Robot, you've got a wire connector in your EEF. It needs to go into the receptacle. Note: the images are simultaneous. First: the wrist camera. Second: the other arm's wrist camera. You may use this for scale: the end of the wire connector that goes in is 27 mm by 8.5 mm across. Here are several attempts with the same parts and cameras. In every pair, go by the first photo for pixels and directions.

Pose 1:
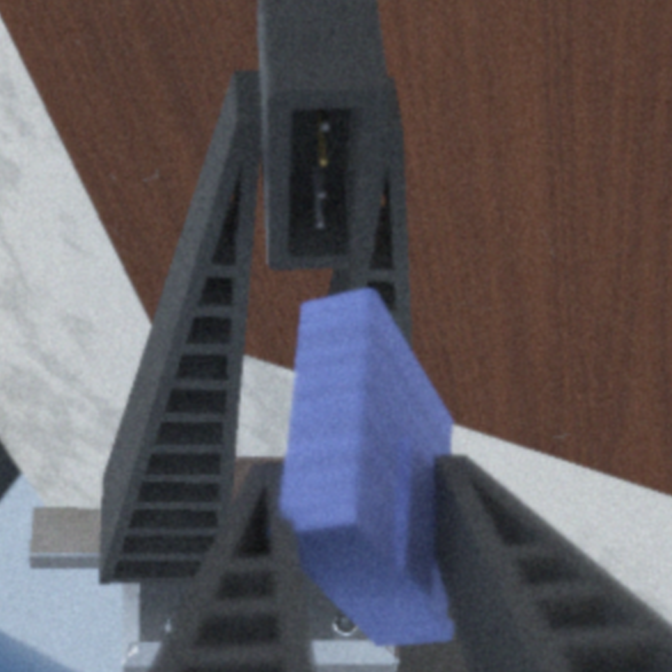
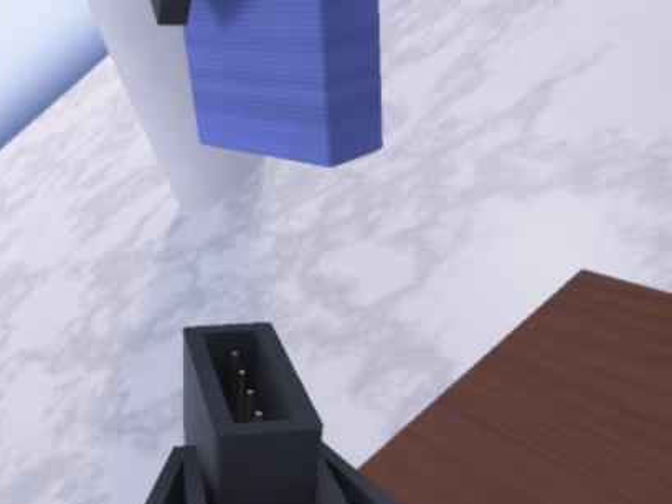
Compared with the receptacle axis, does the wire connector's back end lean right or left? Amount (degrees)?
left, 8°

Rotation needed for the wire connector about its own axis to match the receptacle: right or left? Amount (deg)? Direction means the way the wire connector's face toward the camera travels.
right, 26°

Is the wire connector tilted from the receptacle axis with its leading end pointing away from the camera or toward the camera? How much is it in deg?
away, 3°

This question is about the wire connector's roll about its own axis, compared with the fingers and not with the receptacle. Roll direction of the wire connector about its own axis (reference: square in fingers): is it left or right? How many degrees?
left, 26°

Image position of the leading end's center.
[382, 365]

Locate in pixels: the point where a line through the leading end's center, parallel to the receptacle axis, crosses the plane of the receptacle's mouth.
[360, 167]

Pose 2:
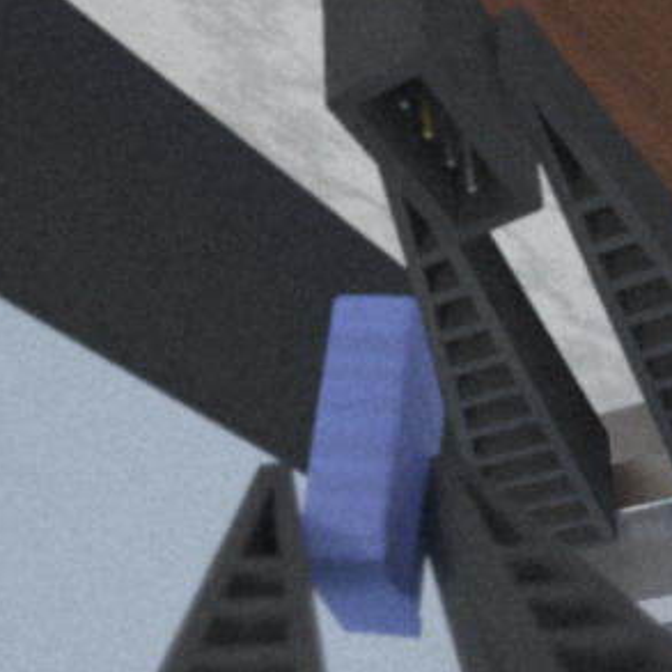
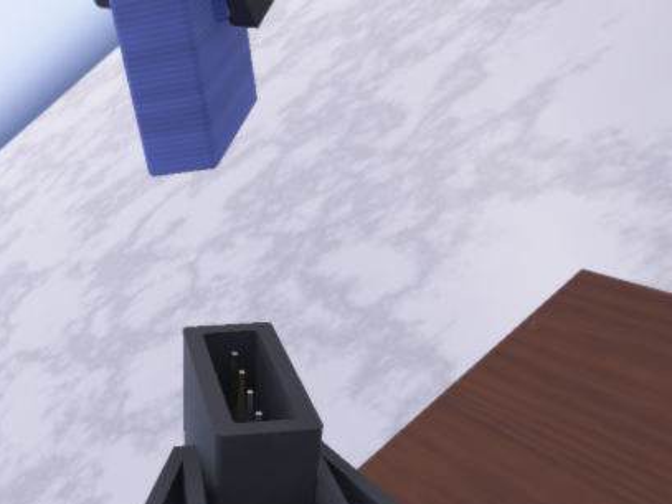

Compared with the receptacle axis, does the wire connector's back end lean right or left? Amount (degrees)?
left, 10°

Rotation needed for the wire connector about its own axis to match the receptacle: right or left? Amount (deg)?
left, 22°

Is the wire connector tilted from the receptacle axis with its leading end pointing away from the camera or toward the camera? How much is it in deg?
toward, 5°

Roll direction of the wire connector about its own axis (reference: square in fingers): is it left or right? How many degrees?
left, 15°

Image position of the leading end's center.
[394, 357]

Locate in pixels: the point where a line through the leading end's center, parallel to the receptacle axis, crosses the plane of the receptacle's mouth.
[382, 147]

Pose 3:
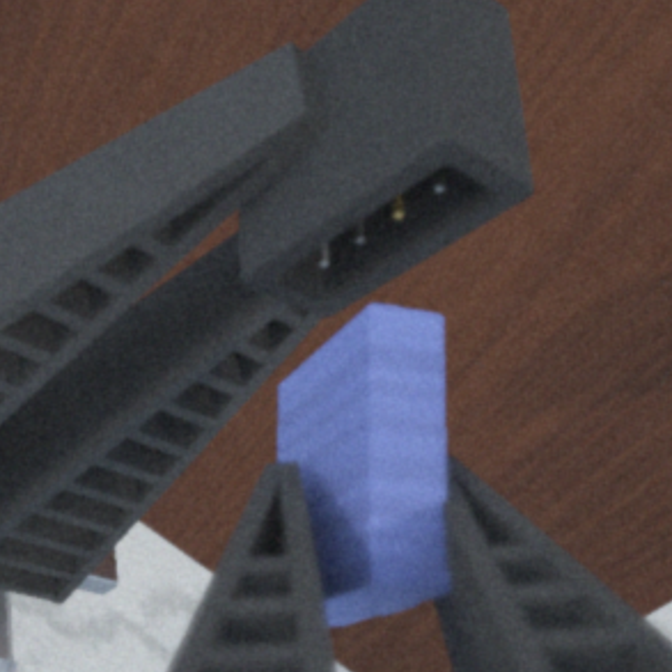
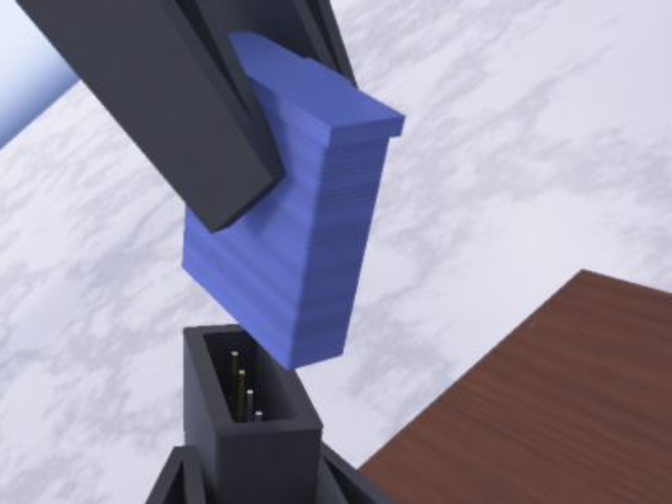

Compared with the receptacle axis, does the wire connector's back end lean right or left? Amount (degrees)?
left, 4°

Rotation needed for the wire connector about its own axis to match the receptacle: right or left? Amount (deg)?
right, 21°

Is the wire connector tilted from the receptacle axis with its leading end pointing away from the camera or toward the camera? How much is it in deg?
toward, 7°

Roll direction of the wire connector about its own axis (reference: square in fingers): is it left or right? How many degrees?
right, 19°

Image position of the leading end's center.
[354, 352]

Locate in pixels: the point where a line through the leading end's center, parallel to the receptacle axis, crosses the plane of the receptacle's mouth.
[347, 260]

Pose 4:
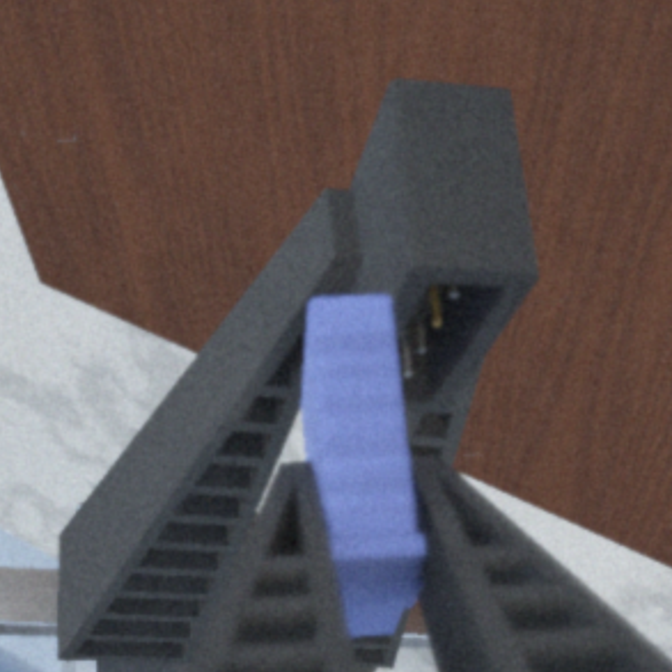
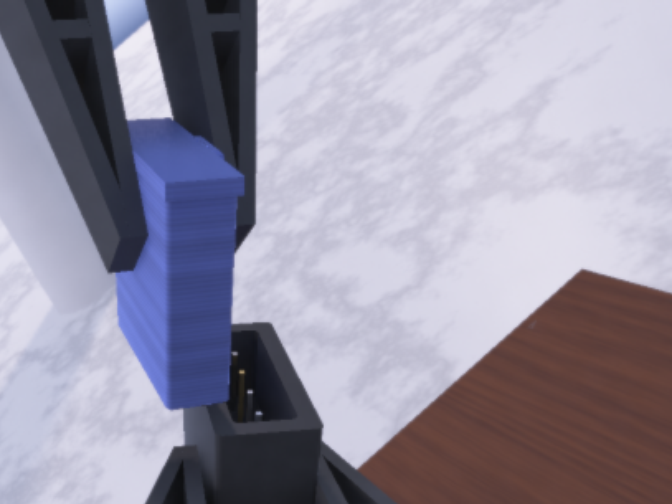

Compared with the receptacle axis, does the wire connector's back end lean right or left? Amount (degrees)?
right, 1°

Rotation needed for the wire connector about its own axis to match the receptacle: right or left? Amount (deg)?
right, 10°

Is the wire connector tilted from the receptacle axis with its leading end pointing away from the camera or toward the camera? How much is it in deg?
toward, 1°

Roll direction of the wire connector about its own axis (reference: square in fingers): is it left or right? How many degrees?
0°

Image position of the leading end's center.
[342, 358]

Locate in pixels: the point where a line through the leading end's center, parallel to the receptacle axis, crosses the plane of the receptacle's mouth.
[340, 340]

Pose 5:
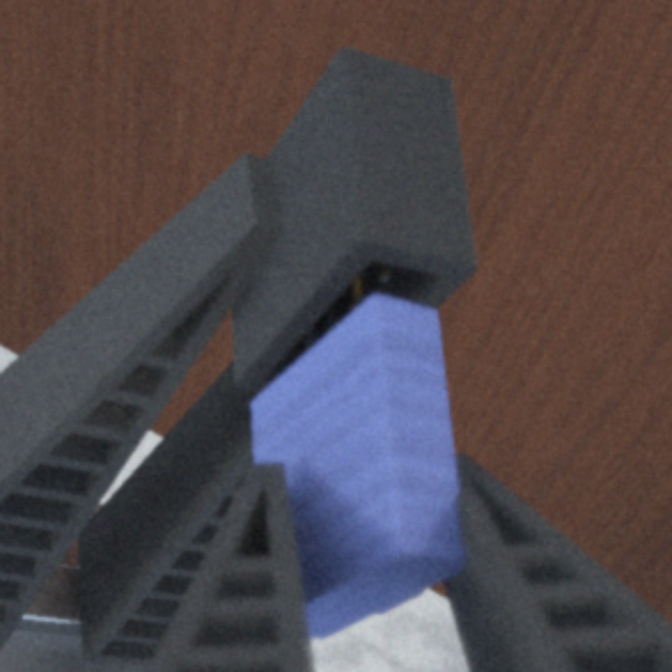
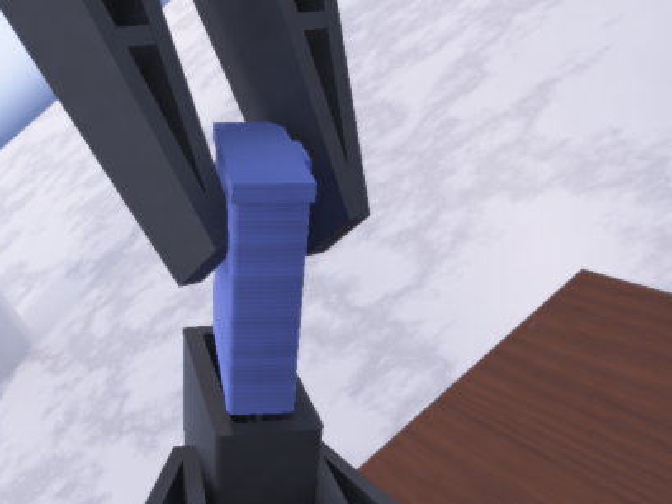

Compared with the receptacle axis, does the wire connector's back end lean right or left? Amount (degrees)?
0°

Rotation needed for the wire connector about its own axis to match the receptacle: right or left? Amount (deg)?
left, 5°

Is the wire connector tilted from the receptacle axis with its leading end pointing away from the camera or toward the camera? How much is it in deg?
0°

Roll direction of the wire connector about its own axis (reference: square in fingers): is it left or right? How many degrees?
right, 29°

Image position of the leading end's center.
[338, 358]

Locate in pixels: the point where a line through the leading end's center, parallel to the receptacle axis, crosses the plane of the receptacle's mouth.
[337, 341]
